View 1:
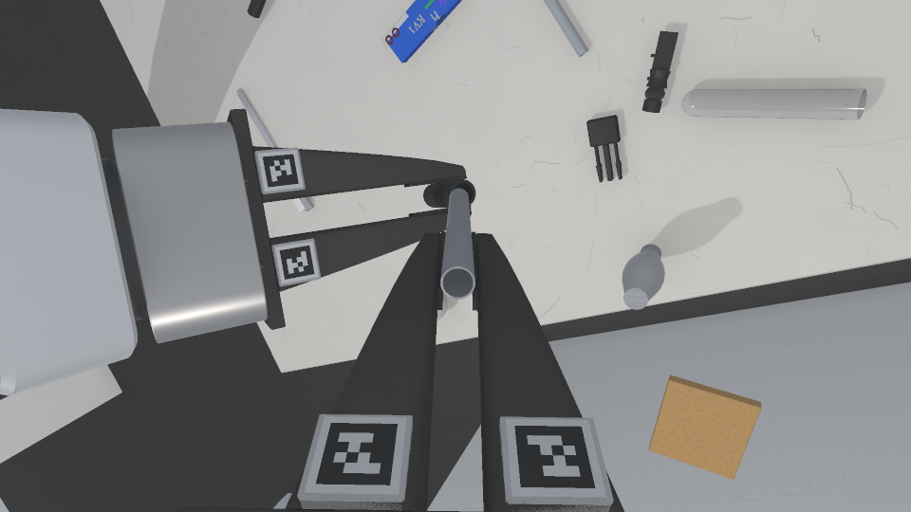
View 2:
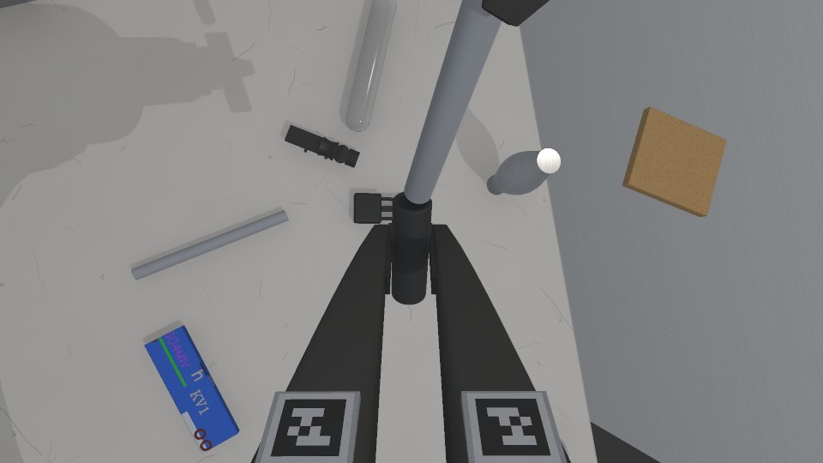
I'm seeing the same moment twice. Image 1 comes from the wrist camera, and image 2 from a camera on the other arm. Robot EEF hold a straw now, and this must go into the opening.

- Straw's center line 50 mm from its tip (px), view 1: [458, 224]
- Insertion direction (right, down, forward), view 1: [-0.36, -0.08, 0.93]
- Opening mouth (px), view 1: [463, 193]
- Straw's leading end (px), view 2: [417, 191]
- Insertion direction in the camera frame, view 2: [-0.03, 0.79, 0.61]
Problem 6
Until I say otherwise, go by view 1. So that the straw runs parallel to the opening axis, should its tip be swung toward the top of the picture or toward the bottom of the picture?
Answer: Down
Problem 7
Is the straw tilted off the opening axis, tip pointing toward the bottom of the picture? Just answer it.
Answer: No
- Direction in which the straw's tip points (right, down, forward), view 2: [-0.18, 0.48, 0.86]
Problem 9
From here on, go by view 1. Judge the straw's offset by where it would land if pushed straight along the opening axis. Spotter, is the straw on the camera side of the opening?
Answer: Yes
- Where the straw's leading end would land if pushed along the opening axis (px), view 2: [416, 210]
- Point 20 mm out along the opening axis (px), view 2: [414, 143]
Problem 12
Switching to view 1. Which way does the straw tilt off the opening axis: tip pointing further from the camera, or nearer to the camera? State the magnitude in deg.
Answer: Further, 22 deg
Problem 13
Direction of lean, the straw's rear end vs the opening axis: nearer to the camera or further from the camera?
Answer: Nearer
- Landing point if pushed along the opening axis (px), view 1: [453, 197]
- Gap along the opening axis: 0.007 m
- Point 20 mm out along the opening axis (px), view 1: [481, 191]
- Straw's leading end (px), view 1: [459, 197]
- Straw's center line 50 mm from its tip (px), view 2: [464, 60]
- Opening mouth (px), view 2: [412, 201]
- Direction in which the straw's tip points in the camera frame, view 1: [0.01, -0.29, 0.96]
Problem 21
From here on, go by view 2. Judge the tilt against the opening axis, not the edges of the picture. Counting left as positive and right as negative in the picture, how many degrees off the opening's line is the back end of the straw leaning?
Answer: -10°
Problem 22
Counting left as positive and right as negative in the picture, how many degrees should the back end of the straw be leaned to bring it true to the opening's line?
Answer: 10°
